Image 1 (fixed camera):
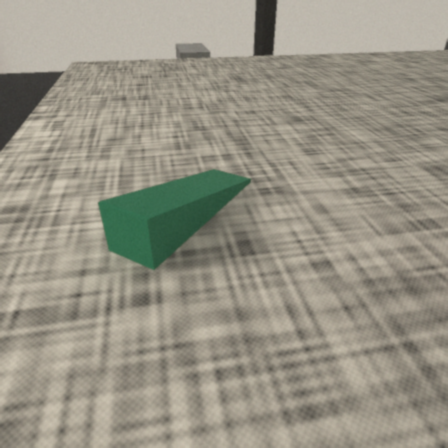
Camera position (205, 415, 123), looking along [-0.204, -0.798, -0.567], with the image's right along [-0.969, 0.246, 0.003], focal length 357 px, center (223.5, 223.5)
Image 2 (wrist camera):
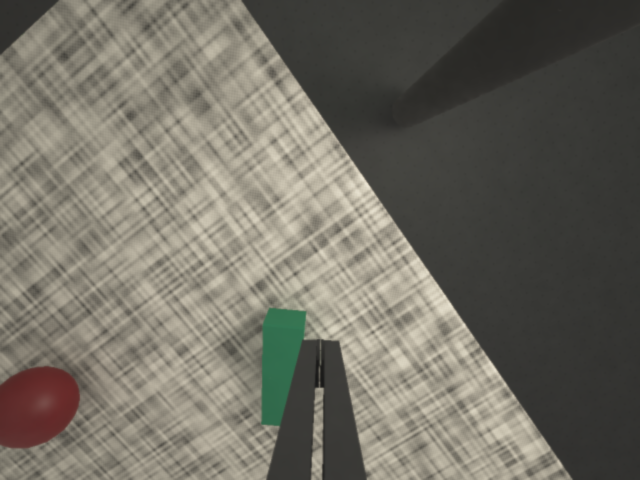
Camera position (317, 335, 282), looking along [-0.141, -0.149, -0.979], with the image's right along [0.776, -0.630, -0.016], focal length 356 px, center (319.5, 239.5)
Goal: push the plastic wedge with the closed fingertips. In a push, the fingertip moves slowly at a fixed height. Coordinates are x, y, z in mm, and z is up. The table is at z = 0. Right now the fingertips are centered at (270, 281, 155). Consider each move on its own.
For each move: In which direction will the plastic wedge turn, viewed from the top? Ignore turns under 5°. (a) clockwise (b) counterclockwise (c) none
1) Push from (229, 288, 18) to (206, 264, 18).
c
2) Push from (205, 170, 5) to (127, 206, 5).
a
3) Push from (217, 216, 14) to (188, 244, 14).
b
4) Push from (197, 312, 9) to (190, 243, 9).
a
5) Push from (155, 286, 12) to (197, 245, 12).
a
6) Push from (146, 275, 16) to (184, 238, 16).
c
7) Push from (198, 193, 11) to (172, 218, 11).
a
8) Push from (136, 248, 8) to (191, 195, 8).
b
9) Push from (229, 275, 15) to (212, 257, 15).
c
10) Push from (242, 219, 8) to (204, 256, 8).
b
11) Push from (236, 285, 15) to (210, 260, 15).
c
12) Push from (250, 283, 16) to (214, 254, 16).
c
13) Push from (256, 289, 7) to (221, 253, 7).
c
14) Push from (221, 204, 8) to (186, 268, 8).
b
